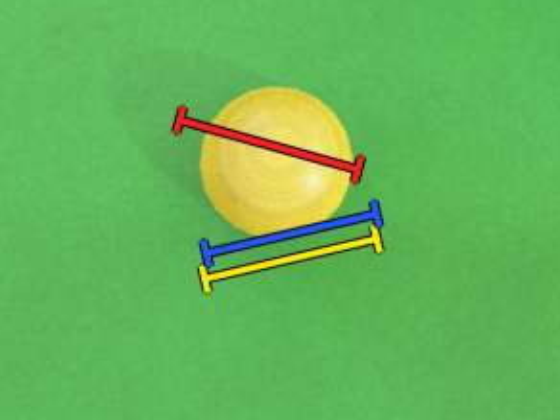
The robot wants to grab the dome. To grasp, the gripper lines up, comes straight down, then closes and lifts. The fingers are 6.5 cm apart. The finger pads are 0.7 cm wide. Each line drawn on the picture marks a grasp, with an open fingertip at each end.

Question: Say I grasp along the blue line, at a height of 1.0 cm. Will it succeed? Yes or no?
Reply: No
